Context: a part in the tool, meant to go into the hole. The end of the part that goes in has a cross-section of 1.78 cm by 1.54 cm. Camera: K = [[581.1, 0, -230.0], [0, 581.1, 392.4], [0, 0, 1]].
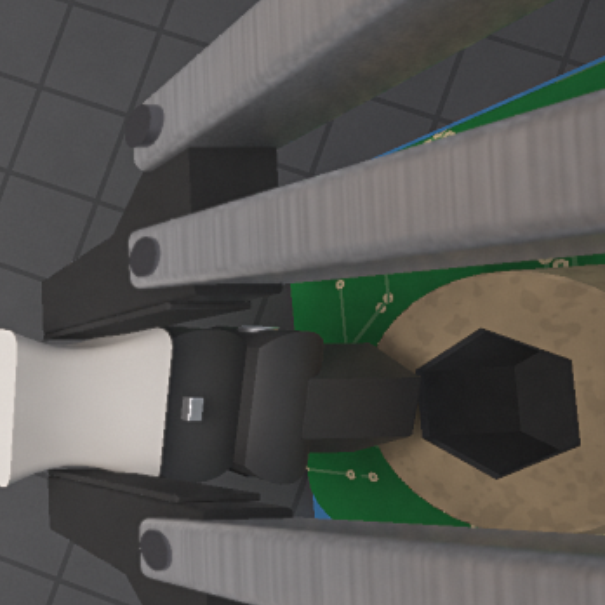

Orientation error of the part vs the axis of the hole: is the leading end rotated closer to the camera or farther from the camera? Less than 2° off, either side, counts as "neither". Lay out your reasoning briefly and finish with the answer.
If it were straight, the part would be seen about 48° from end-on
It's seen about 43° from end-on
Its tail end leans 48 - 43 = 5° closer to the camera, so its leading end points farther from the camera
Answer: farther

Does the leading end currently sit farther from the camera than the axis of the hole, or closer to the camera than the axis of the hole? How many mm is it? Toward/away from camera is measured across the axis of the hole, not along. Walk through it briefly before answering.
Leading end at (365, 398), hole at (488, 403)
Gap along the axis ≈ 8.2 mm
Pushed straight in, it lands at (419, 395)
Its miss has a component of 66.8 px farther from the camera
Scale that way ≈ 7.32 px/mm
Offset = 66.8 / 7.32 = 9.1 mm
Answer: farther, 9.1 mm

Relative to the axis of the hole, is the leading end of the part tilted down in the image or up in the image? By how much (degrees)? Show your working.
Leading end at (365, 398)
50 mm back along its center line: (58, 404)
If it were straight, that would be at (46, 416)
The difference has a component of 11.7 px up in the image
At about 6.2 px/mm, that's 11.7 / 6.2 = 1.9 mm
Its tail end leans asin(1.9 / 50) = 2° that way, so its leading end points down in the image
Answer: down, 2°

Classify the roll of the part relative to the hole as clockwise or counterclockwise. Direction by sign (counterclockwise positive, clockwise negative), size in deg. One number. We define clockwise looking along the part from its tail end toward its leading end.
-11
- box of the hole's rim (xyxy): [420, 335, 573, 471]
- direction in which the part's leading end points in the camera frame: [1.00, -0.02, 0.03]
